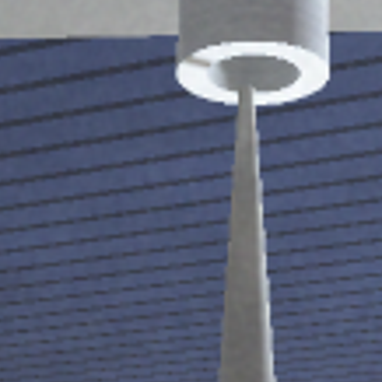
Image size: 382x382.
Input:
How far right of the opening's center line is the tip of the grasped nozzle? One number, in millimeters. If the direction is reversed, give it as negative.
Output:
-0.6
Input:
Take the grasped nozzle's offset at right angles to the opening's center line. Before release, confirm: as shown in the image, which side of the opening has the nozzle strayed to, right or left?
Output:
Left
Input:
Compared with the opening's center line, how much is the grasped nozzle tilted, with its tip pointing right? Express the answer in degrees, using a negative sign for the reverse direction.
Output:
0
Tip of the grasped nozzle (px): (246, 88)
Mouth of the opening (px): (253, 74)
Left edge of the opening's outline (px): (205, 74)
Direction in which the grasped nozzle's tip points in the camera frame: [-0.02, -0.85, 0.53]
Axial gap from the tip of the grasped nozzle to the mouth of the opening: 1.5 mm
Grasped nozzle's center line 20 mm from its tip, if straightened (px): (245, 314)
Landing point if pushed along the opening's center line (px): (246, 72)
